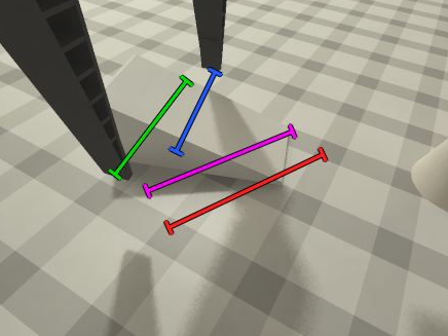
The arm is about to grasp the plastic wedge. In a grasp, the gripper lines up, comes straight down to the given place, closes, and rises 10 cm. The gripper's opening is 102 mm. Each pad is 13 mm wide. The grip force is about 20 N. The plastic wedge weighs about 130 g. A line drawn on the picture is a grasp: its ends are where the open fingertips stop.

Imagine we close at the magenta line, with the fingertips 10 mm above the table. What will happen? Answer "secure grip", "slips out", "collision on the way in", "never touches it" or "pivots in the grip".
slips out
